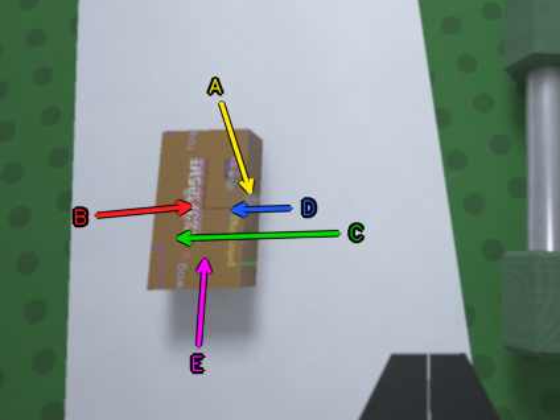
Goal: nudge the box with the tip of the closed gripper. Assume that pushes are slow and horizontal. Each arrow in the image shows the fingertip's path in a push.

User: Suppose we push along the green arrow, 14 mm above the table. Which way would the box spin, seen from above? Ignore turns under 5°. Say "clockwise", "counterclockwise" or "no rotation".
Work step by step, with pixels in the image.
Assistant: The push goes from (337, 233) to (179, 238).
In the image, it goes mostly left.
The center of mass is at (209, 209).
The push's line passes below the center of mass.
Pushing left, below the center of mass, turns it clockwise.
Answer: clockwise
